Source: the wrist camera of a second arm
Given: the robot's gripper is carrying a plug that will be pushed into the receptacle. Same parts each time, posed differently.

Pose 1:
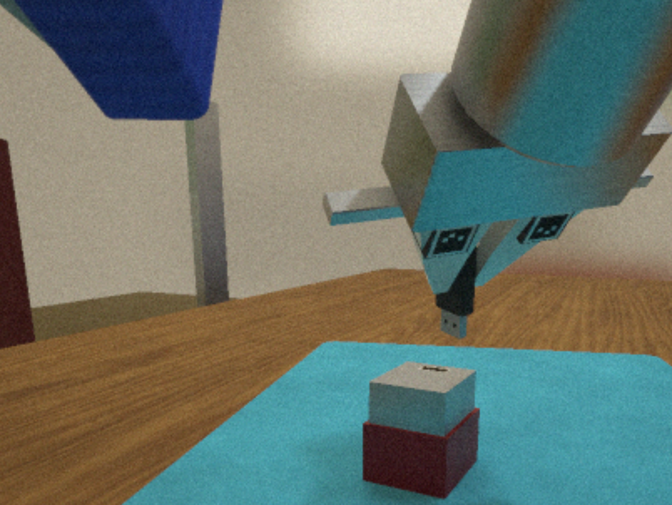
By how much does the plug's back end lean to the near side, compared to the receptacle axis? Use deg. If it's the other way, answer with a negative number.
15

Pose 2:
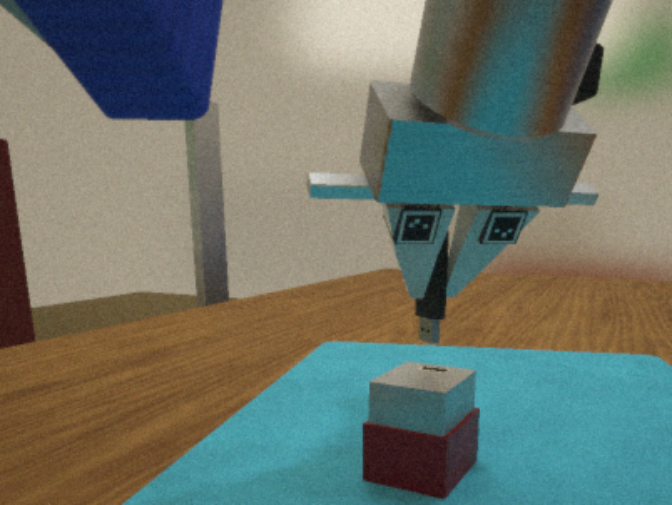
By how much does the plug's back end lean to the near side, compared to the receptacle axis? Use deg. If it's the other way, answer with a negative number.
-1

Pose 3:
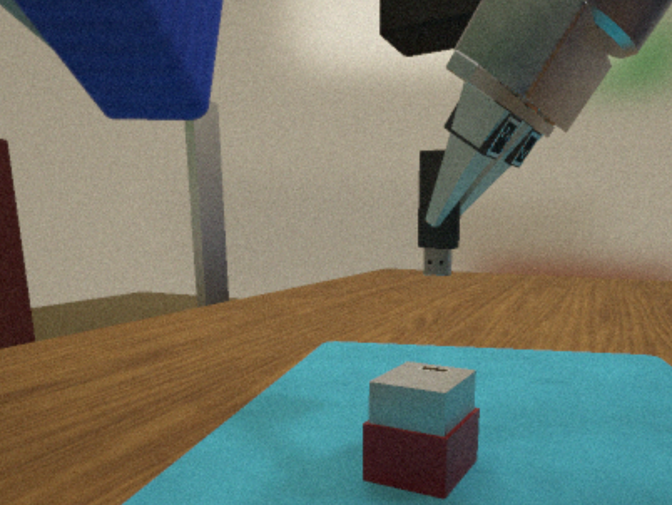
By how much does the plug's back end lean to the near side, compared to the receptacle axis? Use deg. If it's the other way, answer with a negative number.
0

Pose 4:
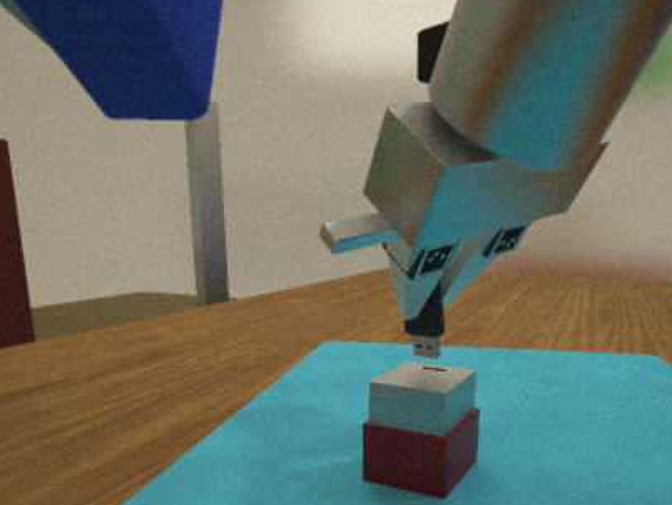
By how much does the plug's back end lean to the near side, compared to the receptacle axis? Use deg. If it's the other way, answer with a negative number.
14

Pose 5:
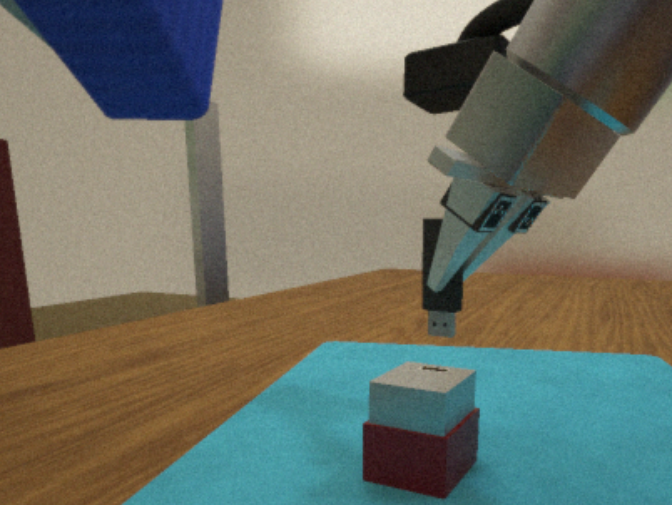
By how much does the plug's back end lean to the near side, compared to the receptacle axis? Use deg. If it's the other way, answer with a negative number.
1

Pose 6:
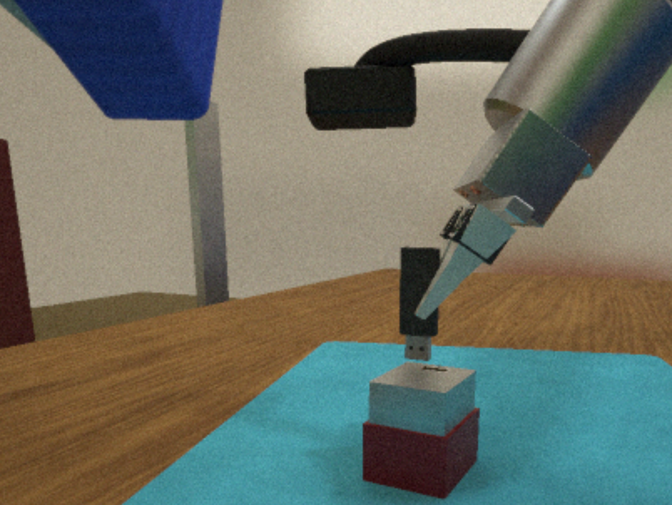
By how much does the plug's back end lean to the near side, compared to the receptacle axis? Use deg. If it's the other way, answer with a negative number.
0
